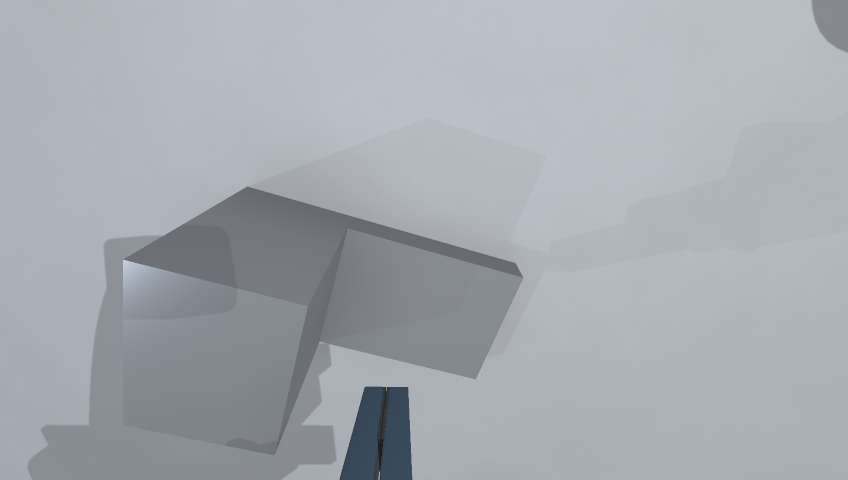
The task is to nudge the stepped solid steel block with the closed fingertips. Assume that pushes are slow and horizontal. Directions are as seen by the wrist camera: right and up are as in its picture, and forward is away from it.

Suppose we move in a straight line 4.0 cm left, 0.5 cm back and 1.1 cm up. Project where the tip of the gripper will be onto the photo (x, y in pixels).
(250, 372)

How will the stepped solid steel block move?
It slides along with almost no turn.

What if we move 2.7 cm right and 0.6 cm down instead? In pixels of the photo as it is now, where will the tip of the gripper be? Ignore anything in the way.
(473, 424)

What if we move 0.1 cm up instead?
(386, 398)
